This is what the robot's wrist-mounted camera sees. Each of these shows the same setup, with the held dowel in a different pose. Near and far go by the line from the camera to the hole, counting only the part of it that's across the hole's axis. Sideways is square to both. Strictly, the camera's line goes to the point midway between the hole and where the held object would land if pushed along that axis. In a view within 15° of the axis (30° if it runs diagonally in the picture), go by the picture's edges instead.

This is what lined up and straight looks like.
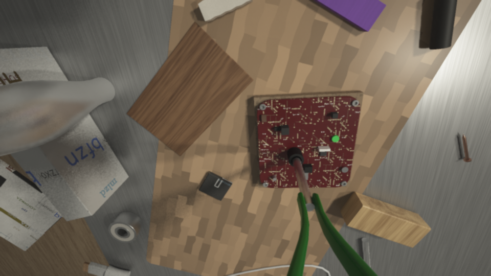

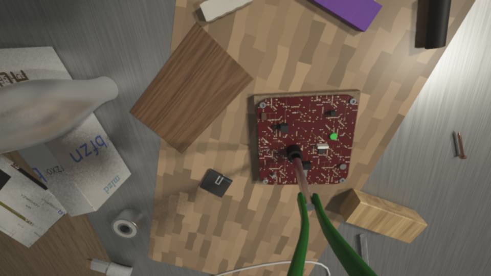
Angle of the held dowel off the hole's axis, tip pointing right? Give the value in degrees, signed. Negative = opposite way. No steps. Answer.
0
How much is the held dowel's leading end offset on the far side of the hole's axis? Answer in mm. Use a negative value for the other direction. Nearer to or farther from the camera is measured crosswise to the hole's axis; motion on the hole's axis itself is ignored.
0
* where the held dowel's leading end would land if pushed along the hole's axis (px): x=295, y=157
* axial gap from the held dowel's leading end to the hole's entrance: 6 mm

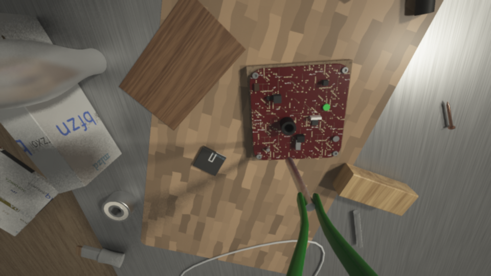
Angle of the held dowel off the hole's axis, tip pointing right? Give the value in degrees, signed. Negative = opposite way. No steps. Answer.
-5
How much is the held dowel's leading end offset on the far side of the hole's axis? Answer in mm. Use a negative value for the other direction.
22
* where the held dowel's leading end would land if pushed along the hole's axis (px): x=286, y=151
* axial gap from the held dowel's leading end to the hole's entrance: 16 mm

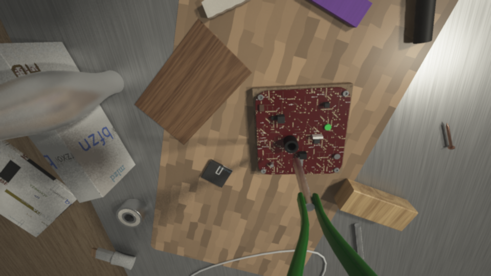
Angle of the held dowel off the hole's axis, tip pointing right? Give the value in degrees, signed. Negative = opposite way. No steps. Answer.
0
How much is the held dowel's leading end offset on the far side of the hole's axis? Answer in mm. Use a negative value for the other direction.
4
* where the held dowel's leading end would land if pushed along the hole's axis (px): x=293, y=150
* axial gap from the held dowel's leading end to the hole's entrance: 20 mm

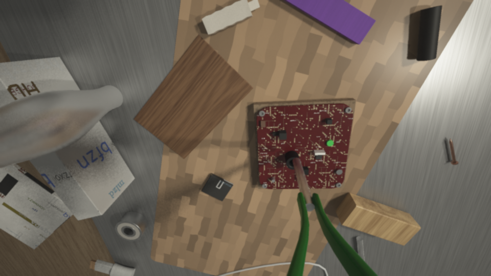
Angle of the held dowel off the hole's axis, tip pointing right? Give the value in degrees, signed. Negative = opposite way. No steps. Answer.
0
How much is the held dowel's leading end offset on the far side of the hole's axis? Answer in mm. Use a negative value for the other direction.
-9
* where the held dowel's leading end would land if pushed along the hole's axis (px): x=294, y=155
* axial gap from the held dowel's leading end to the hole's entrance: 11 mm

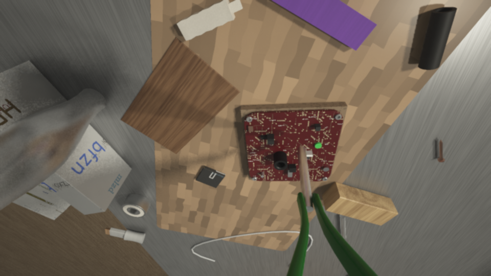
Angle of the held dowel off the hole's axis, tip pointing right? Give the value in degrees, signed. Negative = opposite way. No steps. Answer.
3
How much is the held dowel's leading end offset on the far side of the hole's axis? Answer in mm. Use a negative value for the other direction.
-26
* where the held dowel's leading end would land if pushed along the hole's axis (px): x=300, y=142
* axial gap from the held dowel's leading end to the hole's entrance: 8 mm

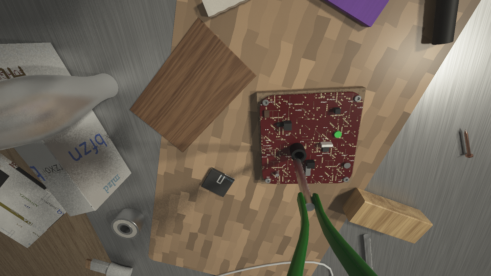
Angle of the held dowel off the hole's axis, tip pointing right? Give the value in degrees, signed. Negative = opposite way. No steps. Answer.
0
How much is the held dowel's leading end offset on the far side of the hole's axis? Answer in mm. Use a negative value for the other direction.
3
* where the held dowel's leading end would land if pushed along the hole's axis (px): x=296, y=159
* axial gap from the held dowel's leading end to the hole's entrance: 3 mm

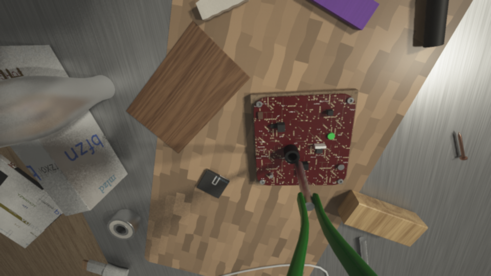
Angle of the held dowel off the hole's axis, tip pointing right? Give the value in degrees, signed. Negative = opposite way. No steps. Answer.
1
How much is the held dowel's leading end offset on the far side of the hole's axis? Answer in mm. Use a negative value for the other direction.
6
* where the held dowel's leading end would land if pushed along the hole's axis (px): x=298, y=162
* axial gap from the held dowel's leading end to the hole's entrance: 4 mm
